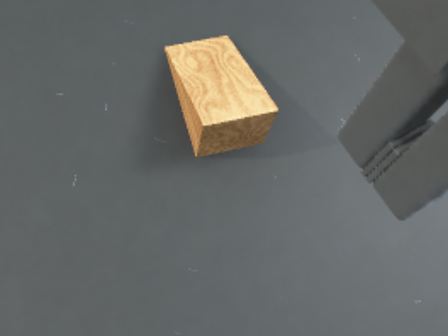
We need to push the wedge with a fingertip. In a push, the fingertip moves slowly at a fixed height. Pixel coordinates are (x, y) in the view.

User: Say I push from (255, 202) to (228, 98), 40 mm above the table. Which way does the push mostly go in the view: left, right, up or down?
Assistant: up

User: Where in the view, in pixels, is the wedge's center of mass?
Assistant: (220, 99)

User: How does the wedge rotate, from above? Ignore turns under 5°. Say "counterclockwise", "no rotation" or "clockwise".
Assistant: no rotation
